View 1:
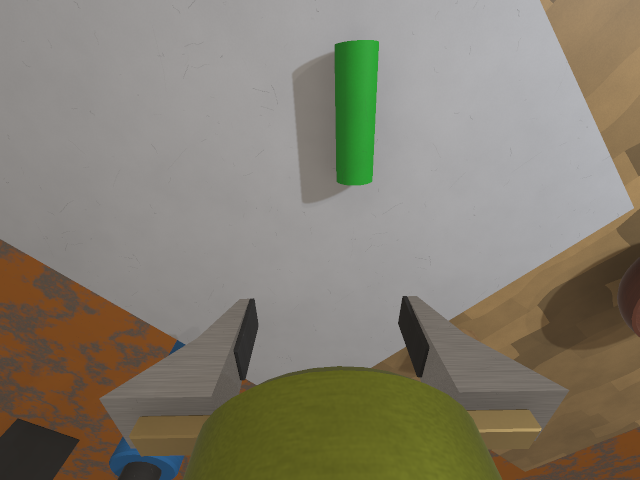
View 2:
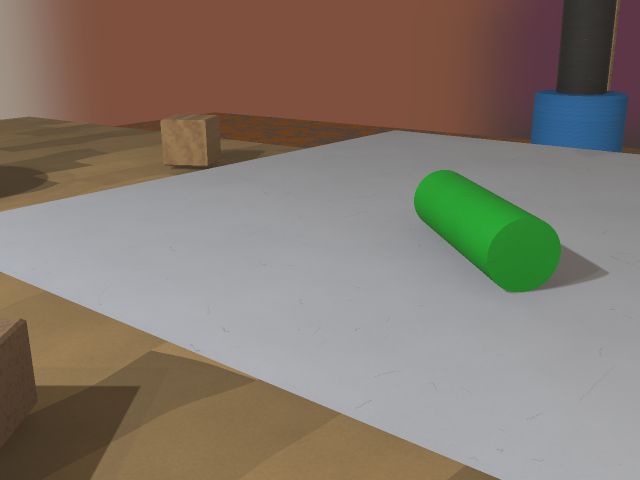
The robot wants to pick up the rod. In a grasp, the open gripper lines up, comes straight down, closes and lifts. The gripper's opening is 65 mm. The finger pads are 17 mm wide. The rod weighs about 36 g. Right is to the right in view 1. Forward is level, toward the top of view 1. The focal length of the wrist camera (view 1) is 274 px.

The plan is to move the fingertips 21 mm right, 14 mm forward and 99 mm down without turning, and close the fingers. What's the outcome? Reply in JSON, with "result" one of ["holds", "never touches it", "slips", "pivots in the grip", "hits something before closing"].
{"result": "never touches it"}
